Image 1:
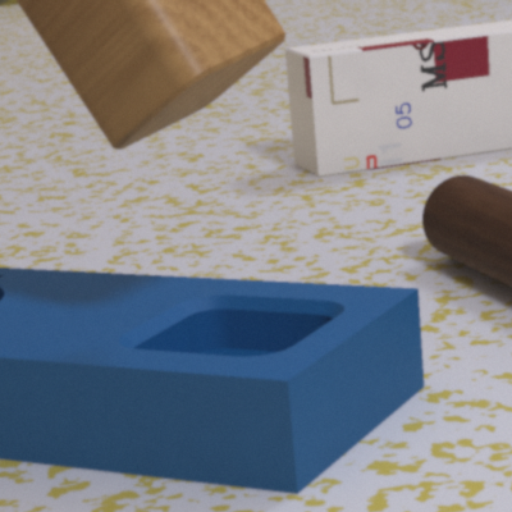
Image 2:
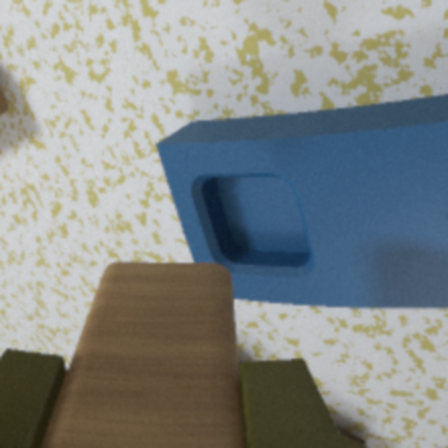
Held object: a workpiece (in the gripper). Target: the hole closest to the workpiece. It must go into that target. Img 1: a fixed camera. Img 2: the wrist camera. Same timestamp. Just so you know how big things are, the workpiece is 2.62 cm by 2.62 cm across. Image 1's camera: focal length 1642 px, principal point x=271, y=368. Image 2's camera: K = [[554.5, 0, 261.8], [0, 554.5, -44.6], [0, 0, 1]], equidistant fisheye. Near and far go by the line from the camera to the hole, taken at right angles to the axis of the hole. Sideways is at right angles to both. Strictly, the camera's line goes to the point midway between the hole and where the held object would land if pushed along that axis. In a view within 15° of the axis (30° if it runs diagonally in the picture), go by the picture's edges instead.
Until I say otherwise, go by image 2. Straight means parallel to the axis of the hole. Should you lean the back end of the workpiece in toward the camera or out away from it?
away

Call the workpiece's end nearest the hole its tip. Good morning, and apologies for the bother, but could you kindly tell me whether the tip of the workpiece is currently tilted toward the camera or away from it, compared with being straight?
Away

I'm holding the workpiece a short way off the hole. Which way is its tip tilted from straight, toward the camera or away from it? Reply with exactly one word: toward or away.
away

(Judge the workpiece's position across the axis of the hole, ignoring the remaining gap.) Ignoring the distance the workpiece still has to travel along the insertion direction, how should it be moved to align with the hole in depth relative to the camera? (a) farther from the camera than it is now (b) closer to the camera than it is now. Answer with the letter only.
a

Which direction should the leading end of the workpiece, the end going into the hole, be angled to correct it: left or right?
right

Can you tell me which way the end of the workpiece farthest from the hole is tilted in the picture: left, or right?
Right

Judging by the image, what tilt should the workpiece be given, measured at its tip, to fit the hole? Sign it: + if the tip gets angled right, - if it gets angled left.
20°

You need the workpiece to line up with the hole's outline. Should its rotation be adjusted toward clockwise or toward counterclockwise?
It should be adjusted toward counterclockwise.
